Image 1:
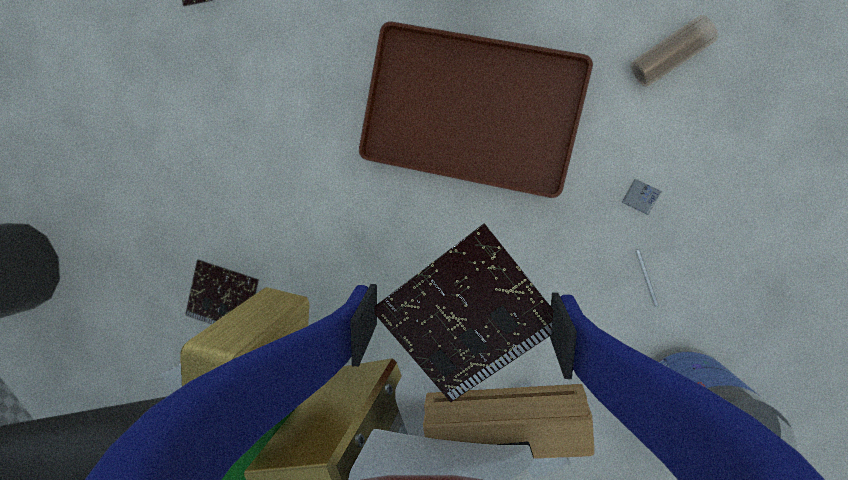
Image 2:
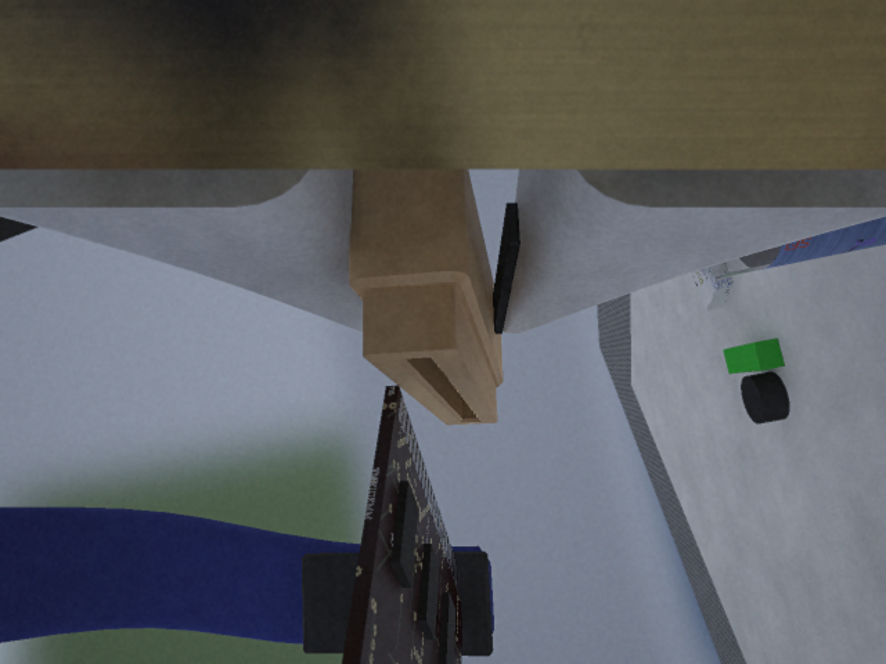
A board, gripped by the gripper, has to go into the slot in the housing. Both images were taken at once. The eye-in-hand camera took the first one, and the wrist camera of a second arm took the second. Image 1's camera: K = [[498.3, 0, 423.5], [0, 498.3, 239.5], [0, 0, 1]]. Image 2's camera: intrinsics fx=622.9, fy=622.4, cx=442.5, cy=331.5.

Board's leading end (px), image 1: [506, 364]
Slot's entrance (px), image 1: [503, 395]
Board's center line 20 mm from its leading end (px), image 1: [472, 323]
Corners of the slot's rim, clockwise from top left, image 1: [434, 397], [574, 389], [575, 393], [433, 401]
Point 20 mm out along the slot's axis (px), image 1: [497, 347]
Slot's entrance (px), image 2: [450, 399]
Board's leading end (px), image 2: [432, 503]
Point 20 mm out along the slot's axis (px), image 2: [454, 541]
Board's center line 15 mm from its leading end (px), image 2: [424, 606]
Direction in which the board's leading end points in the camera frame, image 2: [0.05, -0.68, 0.73]
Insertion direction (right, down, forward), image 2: [-0.03, -0.96, 0.27]
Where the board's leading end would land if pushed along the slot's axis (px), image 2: [430, 402]
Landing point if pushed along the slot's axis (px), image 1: [510, 400]

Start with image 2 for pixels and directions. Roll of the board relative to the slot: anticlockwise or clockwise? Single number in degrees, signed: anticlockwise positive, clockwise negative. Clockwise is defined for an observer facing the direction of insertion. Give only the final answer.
1.3

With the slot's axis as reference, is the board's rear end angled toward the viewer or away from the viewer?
Toward

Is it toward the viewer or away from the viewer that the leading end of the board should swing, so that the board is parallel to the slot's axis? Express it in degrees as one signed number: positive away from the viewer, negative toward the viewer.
-31.4

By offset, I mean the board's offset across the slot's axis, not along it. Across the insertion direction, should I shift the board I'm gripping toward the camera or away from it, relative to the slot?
I should shift it toward the camera.

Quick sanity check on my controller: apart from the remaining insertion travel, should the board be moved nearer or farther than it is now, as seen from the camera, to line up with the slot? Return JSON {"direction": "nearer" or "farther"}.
{"direction": "nearer"}

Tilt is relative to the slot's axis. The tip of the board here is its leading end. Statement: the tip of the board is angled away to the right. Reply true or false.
true

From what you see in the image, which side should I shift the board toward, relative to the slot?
The right

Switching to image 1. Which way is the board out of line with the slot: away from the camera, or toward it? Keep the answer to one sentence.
It is out of line toward the camera.
